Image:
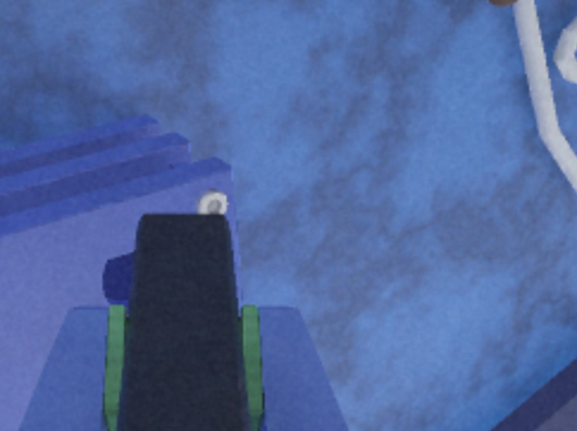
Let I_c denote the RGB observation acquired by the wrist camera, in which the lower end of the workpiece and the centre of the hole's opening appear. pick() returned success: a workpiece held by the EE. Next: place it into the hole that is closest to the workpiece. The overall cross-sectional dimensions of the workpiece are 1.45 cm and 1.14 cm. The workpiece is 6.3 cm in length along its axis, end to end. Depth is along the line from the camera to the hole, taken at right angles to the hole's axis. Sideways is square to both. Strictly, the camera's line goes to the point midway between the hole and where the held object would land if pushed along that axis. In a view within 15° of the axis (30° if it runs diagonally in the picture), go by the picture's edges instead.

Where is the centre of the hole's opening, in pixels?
(144, 274)
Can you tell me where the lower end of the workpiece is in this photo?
(183, 235)
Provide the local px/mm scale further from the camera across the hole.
4.5
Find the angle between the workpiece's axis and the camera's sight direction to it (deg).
26
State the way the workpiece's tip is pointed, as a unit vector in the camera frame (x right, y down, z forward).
[0.00, -0.53, 0.85]
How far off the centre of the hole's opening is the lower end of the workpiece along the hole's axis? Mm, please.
21.6 mm
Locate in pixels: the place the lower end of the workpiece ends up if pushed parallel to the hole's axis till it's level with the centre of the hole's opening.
(126, 190)
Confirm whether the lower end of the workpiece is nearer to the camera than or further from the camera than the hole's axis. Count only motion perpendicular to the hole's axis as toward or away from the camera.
nearer
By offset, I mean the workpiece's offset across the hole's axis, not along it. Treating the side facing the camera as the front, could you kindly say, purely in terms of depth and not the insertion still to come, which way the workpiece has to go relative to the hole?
Toward the back
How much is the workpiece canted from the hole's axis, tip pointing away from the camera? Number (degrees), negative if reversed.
17
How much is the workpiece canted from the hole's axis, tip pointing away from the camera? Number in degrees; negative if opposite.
17
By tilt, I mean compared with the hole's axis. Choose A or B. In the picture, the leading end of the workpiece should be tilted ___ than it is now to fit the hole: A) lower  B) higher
A
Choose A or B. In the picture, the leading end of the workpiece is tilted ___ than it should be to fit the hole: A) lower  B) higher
B
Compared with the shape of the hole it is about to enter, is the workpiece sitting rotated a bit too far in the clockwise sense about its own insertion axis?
Yes
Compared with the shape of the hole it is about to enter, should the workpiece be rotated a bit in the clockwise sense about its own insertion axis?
No
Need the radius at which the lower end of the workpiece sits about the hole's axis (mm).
17.0
